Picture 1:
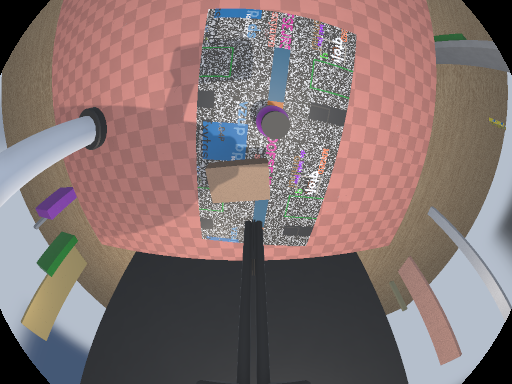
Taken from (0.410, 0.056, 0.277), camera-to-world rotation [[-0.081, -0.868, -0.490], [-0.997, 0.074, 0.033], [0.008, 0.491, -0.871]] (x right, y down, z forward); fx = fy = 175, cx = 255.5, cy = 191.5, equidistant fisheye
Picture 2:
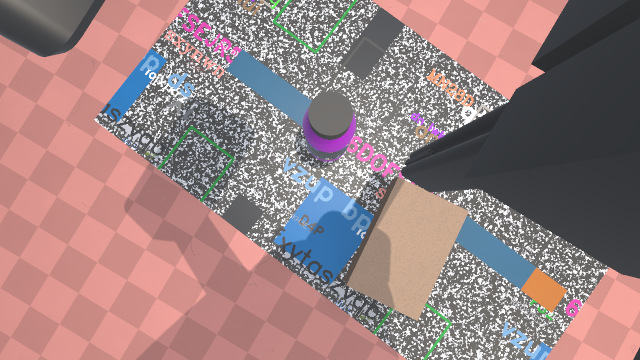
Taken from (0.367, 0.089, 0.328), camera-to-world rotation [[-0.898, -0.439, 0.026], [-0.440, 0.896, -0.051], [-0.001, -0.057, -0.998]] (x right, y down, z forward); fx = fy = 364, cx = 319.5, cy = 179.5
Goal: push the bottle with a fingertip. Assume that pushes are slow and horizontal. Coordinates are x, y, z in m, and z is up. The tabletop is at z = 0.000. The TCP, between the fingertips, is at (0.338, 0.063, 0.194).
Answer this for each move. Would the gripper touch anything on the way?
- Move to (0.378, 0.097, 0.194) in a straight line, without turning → No.
